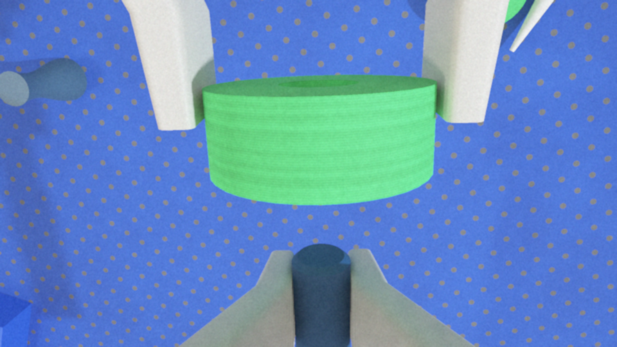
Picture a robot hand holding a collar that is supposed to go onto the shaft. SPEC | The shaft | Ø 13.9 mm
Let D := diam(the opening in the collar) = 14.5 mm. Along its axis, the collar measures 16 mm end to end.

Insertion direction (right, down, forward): [0.03, 0.94, 0.34]
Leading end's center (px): (320, 168)
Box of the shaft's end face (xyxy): [297, 243, 344, 267]

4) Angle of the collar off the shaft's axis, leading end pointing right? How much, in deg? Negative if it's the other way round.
0
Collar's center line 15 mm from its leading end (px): (318, 87)

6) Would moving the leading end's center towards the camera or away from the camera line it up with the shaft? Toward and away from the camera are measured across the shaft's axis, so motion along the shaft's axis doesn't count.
Away

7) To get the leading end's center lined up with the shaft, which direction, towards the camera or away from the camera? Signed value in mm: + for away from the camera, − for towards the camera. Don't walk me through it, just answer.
13.6

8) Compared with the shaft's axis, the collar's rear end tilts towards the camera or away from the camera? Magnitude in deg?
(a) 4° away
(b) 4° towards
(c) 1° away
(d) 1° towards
a

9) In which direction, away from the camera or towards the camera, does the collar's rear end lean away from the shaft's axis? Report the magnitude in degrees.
Away, 4°
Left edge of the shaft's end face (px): (297, 255)

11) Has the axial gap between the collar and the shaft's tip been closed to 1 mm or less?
No
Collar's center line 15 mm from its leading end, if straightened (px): (319, 87)
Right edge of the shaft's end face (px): (344, 254)
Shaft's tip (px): (320, 254)
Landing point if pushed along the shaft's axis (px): (323, 288)
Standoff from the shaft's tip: 26.4 mm
